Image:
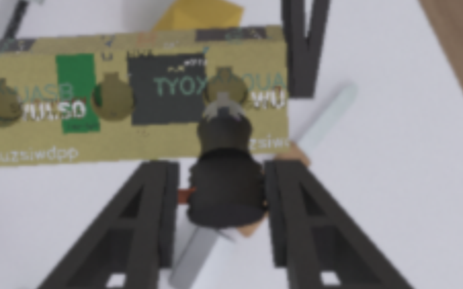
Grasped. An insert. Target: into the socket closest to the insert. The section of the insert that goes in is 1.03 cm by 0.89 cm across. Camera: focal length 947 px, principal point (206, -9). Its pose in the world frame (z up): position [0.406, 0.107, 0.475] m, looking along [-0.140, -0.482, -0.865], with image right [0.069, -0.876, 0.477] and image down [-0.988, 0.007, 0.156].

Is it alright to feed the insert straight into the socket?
Yes. It's lined up and straight, so push it straight in.
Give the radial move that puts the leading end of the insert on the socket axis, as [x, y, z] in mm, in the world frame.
[0.1, -0.4, 0.2]
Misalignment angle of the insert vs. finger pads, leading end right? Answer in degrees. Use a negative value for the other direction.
0
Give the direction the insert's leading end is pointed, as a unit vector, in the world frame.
[0.07, -0.48, -0.87]
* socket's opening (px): (225, 94)
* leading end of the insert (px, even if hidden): (224, 119)
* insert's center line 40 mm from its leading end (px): (226, 202)
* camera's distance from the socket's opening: 21.1 cm
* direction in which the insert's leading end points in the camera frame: [0.01, -0.21, 0.98]
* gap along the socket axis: 16 mm
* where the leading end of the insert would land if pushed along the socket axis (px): (223, 94)
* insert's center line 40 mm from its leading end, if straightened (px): (226, 202)
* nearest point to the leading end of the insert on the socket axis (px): (226, 118)
